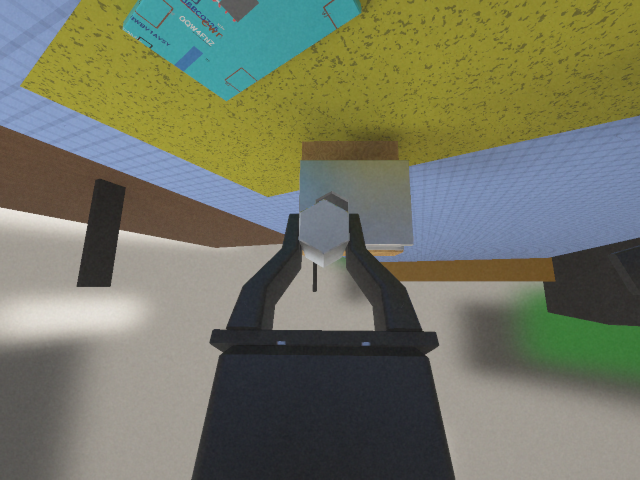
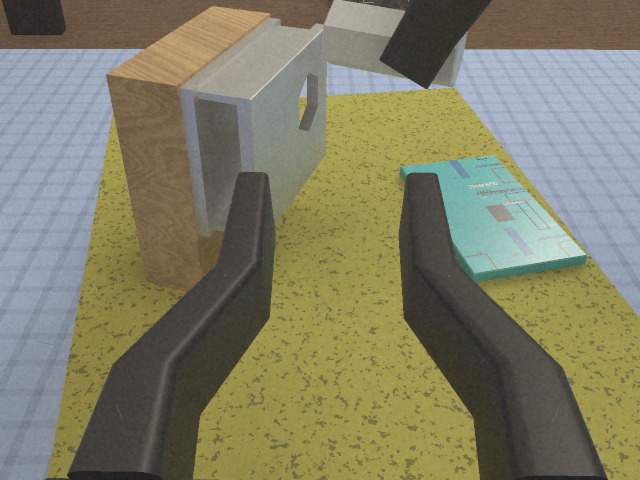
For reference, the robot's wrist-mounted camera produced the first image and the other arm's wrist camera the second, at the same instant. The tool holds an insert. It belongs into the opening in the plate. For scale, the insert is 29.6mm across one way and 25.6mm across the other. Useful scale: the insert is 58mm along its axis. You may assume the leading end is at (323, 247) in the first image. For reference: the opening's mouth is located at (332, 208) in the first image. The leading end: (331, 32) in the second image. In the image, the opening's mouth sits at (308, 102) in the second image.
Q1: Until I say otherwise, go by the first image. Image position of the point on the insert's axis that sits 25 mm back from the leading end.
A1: (323, 240)

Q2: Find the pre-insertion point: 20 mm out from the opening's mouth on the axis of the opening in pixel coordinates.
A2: (333, 200)

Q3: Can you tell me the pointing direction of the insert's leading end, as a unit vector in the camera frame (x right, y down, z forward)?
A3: [0.01, 0.23, 0.97]

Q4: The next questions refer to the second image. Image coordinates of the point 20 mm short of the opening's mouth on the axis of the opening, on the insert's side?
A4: (349, 109)

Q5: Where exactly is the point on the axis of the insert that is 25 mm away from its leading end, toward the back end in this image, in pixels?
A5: (385, 42)

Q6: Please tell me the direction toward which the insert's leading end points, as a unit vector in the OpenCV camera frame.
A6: [-0.94, -0.24, 0.23]

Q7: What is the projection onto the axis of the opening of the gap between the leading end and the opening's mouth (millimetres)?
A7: 8.6

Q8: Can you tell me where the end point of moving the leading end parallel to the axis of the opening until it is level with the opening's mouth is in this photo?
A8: (313, 29)

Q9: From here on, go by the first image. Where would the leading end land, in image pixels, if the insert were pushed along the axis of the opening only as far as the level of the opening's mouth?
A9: (323, 249)

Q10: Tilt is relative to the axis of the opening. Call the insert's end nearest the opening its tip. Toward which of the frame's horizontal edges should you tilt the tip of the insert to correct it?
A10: Toward the top edge

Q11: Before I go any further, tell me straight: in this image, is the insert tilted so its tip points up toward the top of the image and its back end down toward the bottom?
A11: No

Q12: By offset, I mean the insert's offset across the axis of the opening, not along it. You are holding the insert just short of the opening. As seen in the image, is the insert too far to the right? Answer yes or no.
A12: No

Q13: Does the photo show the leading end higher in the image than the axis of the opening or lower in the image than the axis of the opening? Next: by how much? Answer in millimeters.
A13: 32.6 mm lower

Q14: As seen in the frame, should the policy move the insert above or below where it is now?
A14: Above

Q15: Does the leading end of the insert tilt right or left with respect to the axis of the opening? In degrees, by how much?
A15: 0°
